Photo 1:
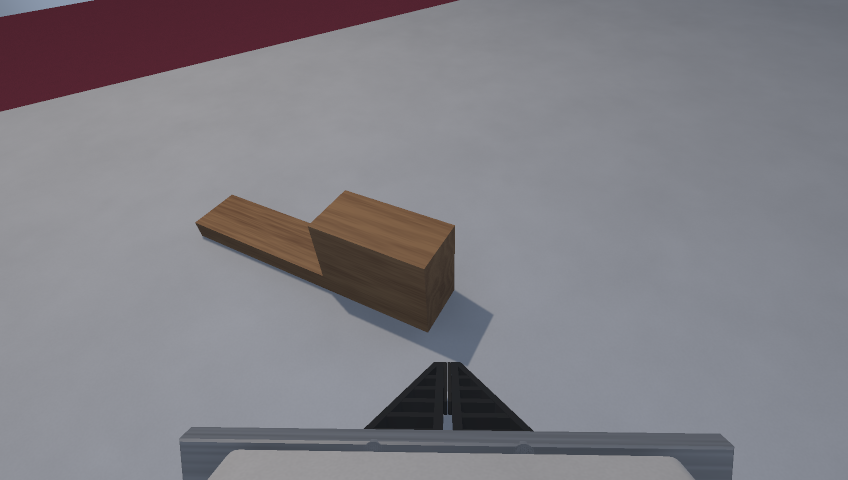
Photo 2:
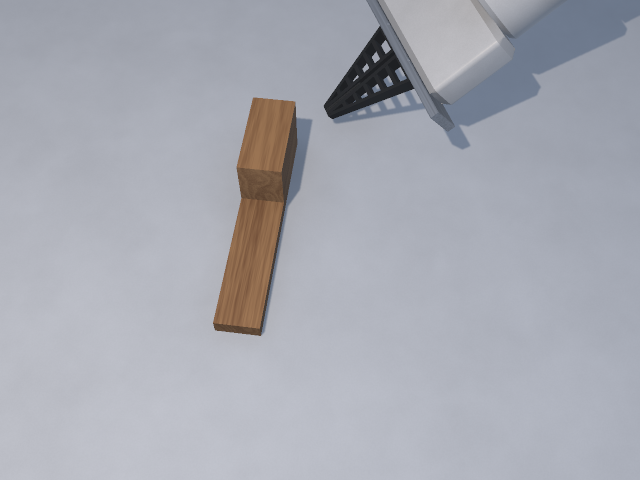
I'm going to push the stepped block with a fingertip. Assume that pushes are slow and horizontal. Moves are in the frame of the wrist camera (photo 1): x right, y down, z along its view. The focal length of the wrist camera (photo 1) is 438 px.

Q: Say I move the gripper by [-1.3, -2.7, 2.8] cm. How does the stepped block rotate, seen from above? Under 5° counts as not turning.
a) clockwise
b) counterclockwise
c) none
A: b

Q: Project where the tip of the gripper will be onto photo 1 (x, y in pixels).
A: [415, 289]

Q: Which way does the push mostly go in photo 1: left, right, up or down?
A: up

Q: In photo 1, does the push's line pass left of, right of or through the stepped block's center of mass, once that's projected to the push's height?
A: Right of it

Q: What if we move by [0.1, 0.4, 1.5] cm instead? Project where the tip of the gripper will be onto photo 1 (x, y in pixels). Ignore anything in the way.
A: [447, 367]
